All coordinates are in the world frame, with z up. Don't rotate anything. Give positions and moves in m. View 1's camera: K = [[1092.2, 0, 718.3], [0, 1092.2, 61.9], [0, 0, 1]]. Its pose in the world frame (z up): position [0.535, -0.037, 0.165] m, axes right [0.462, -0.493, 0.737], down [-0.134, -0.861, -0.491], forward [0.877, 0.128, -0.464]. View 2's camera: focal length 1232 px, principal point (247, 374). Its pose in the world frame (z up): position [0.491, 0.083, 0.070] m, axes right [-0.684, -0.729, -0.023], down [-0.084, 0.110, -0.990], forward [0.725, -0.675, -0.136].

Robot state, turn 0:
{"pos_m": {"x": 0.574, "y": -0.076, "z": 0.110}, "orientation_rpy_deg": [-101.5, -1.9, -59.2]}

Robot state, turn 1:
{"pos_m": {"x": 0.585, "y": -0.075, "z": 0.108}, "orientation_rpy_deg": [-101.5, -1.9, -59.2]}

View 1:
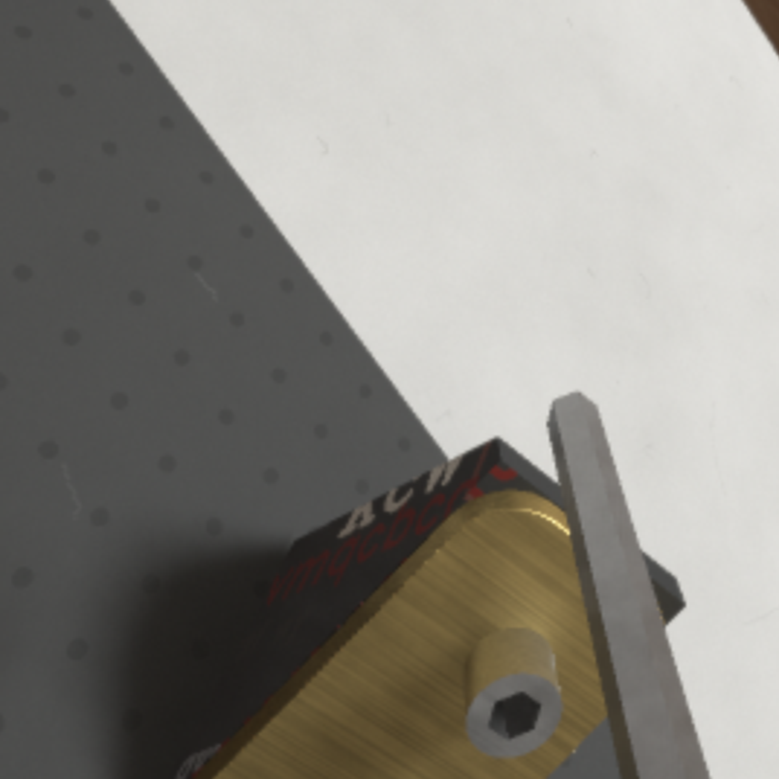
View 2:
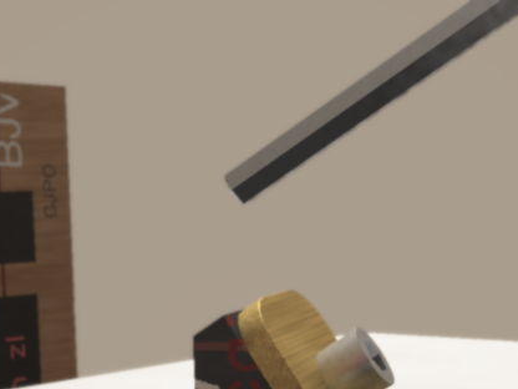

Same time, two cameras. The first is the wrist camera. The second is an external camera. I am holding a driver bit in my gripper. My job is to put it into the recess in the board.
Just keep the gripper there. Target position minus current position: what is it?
{"x": 0.000, "y": 0.000, "z": 0.000}
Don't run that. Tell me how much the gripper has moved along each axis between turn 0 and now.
{"x": 0.011, "y": 0.001, "z": -0.002}
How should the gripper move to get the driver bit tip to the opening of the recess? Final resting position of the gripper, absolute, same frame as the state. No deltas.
{"x": 0.582, "y": -0.104, "z": 0.080}
